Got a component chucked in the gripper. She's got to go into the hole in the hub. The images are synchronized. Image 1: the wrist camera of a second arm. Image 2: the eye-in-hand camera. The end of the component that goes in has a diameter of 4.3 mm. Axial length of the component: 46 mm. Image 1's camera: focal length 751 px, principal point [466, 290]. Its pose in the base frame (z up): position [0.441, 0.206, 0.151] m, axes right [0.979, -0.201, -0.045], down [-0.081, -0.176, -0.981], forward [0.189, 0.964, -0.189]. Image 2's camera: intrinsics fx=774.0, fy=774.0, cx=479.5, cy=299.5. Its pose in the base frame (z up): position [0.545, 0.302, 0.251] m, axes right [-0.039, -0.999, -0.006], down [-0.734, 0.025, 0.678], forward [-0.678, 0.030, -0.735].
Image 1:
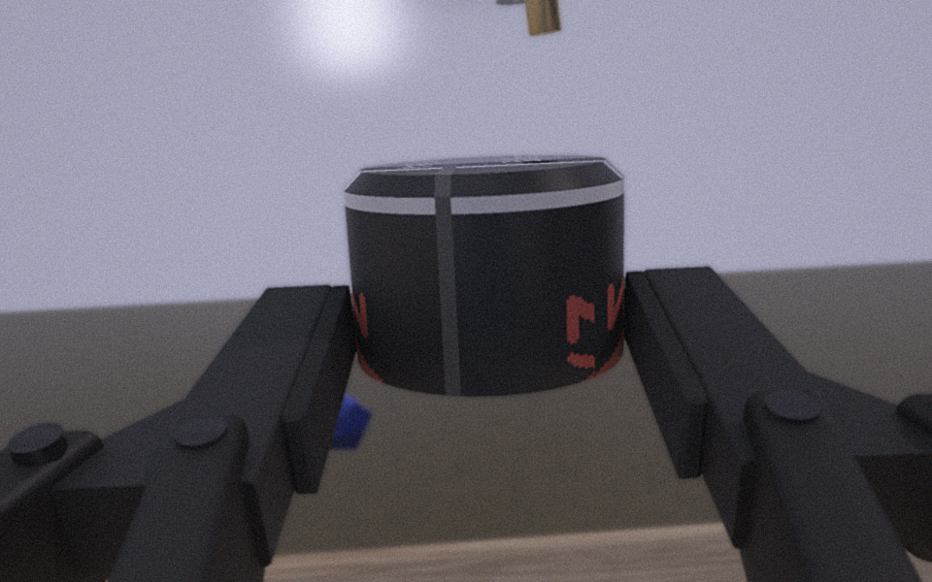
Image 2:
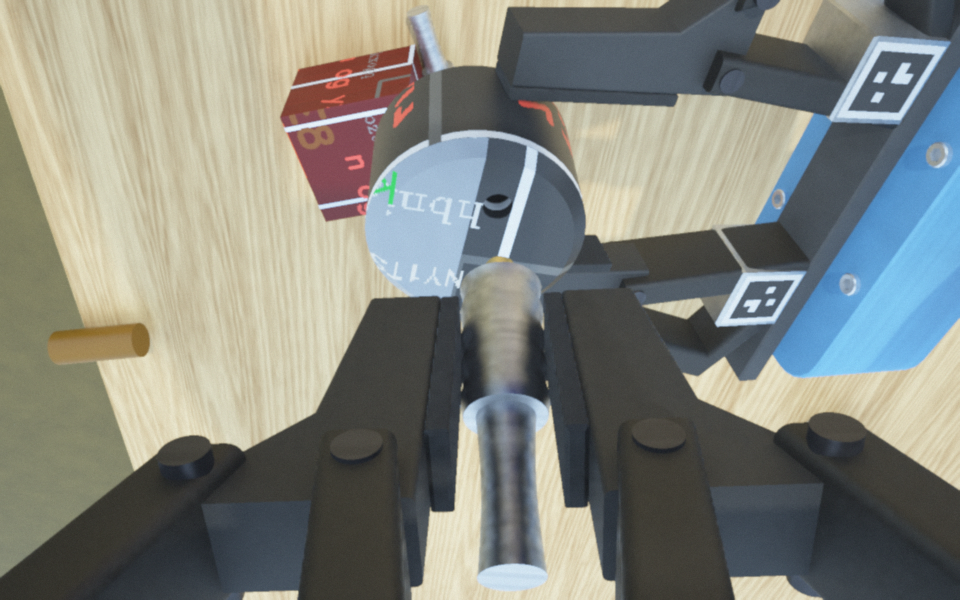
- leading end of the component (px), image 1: [545, 33]
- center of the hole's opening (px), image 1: [540, 161]
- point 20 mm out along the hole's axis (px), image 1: [536, 1]
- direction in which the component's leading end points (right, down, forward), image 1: [0.16, 0.96, 0.22]
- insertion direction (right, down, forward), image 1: [0.05, 0.97, 0.23]
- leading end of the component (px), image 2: [499, 265]
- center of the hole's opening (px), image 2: [497, 206]
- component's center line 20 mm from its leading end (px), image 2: [504, 378]
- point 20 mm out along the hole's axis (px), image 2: [505, 289]
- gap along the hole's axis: 0.016 m
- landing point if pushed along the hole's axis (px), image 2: [494, 200]
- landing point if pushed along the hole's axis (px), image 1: [548, 161]
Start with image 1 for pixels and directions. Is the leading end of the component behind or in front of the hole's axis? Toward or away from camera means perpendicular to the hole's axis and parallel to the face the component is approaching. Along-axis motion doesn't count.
behind
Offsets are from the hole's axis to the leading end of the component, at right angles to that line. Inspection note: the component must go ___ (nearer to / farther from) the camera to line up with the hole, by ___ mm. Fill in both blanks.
Nearer to, 1 mm
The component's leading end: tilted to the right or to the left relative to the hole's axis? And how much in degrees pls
6° right
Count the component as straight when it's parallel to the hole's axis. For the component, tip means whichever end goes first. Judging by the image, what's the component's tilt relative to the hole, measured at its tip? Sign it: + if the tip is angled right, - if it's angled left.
6°
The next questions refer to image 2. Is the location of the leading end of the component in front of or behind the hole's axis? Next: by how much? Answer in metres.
0.001 m in front
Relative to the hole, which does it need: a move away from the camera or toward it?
away
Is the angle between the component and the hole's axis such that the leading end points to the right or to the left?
right
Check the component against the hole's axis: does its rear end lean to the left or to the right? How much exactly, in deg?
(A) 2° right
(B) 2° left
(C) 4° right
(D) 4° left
B
